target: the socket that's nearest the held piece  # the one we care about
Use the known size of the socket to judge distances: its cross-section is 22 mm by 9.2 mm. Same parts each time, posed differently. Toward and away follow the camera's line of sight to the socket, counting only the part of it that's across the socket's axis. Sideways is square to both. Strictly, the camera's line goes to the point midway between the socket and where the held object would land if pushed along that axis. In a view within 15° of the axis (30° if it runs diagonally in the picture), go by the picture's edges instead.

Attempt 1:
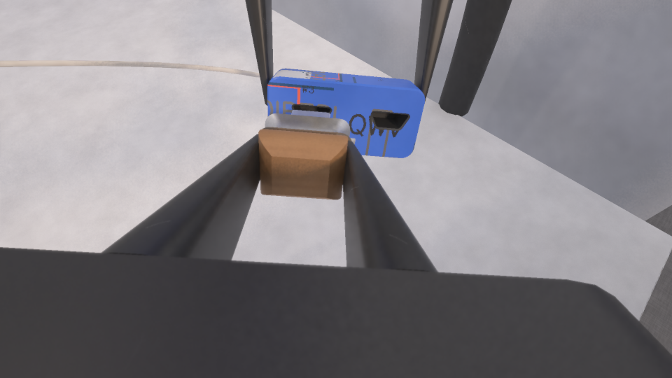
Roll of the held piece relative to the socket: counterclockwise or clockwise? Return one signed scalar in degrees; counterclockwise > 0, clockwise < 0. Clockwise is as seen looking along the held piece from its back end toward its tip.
0
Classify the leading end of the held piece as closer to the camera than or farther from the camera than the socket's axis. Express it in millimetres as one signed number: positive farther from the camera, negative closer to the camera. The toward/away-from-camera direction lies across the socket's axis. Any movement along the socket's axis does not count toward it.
+0.1
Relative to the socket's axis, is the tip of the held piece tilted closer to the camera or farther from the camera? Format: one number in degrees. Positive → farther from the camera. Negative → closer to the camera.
0
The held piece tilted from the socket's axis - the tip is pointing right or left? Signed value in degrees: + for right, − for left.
0

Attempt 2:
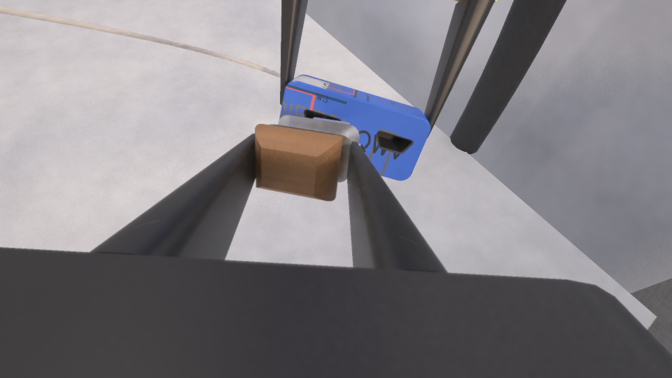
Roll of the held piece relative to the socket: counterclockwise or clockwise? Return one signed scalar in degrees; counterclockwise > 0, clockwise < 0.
+10
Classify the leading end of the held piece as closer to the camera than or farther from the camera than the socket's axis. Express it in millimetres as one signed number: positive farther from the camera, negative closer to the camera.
-4.2
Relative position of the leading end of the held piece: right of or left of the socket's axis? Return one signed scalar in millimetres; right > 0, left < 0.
+6.6
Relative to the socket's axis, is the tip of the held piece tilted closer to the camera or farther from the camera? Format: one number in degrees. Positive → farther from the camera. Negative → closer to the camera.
0
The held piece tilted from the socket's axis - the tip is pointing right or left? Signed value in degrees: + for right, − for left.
+8

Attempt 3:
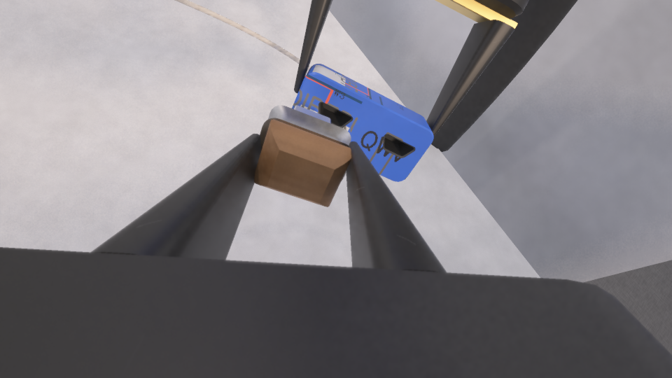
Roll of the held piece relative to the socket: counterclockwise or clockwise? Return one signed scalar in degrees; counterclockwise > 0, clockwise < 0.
+4
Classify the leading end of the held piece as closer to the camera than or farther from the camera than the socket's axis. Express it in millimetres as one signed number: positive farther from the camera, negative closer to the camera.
-2.7
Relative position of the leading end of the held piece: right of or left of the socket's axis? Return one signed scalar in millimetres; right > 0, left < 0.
-13.1
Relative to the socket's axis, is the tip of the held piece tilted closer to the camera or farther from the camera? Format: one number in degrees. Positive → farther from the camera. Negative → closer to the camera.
+3
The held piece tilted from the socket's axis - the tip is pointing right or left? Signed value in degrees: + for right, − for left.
-3

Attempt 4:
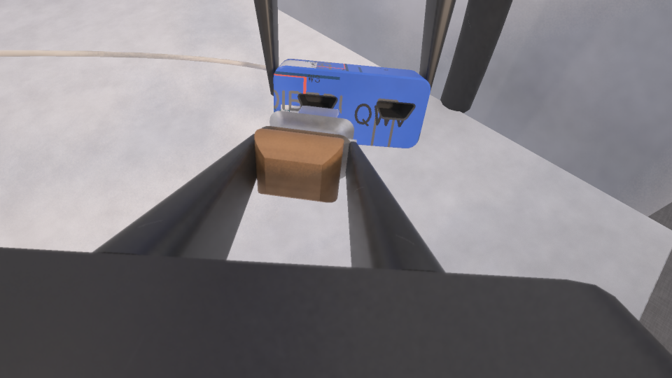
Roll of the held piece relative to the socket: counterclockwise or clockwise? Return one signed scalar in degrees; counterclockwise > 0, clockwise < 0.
0
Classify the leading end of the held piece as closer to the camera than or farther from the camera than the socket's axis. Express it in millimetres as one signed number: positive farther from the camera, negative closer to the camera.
+2.7
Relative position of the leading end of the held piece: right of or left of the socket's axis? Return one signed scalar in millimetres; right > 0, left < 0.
+2.4
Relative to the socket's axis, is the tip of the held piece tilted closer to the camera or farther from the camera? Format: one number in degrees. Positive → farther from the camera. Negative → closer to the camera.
-3
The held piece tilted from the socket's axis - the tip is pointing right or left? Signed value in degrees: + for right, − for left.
+6

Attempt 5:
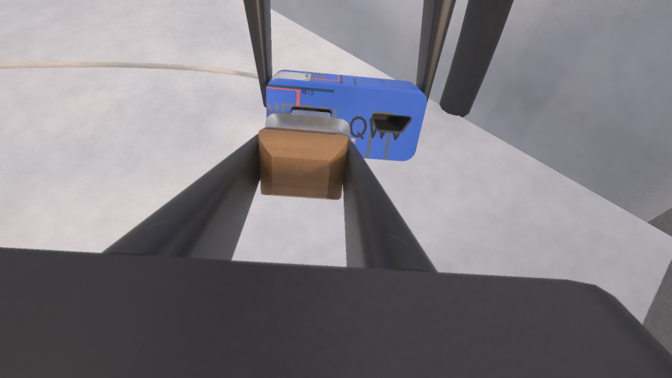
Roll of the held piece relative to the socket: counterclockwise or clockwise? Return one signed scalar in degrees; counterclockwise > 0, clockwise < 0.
0
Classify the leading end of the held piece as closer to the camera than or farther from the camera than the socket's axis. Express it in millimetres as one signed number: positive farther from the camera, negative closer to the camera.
0.0
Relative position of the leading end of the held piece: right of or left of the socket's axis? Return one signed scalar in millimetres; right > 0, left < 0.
0.0
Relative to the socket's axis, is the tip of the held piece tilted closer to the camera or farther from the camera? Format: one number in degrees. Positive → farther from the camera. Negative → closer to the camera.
0
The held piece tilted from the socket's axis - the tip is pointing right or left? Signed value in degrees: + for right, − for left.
0

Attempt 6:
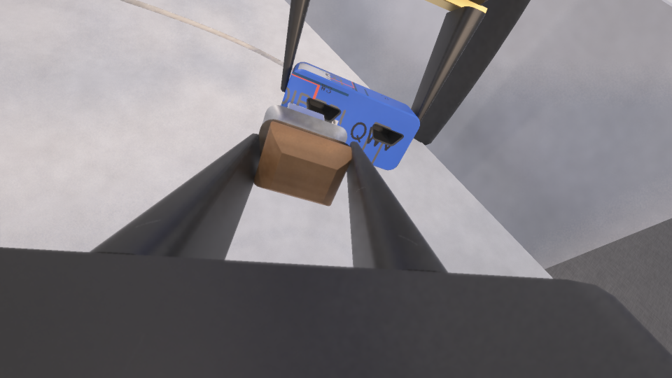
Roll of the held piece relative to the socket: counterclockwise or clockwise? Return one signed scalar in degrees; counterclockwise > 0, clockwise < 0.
+1
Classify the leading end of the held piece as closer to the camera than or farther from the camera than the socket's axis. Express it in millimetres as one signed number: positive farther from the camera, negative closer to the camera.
-4.7
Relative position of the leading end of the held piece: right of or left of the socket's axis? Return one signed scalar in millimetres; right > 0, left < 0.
-10.7
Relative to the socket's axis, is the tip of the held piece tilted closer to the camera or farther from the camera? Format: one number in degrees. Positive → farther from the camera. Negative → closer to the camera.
-1
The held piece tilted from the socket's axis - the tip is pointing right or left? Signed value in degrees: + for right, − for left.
-2

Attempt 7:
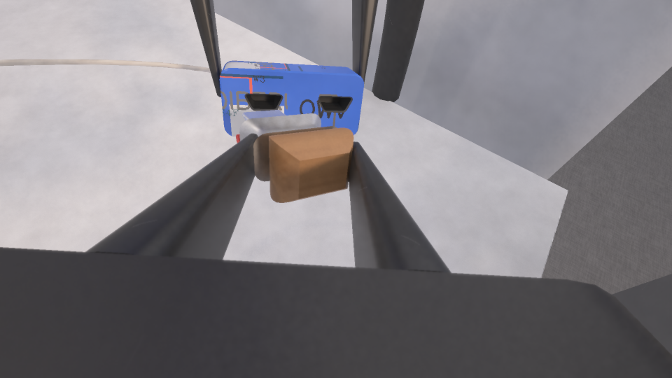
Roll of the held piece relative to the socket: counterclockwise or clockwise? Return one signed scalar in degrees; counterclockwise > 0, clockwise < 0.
0
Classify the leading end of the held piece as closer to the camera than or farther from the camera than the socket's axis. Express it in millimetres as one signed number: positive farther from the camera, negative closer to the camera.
-0.3
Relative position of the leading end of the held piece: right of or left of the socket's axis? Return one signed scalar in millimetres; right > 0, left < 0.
-2.6
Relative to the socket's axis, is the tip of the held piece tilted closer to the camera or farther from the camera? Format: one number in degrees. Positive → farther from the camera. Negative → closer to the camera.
-1
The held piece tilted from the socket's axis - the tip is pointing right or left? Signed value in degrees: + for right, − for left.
-18

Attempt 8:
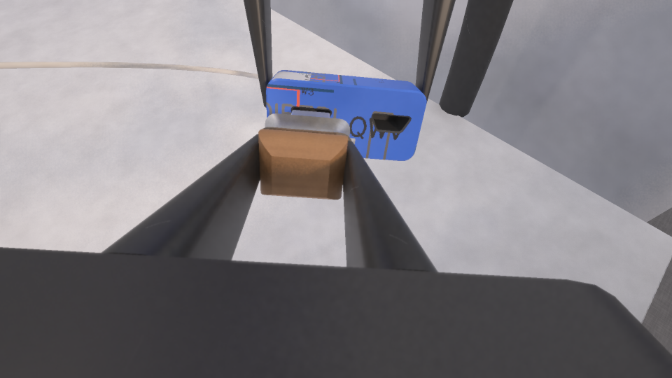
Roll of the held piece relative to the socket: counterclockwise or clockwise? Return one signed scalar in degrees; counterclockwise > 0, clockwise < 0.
0
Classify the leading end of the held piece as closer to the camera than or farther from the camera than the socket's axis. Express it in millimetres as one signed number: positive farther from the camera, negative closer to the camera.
-0.1
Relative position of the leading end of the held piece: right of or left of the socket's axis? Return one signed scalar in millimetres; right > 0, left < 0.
0.0
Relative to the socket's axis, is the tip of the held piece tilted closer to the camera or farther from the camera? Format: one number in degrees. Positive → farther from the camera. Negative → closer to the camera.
0
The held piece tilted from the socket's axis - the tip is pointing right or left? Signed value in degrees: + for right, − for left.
0
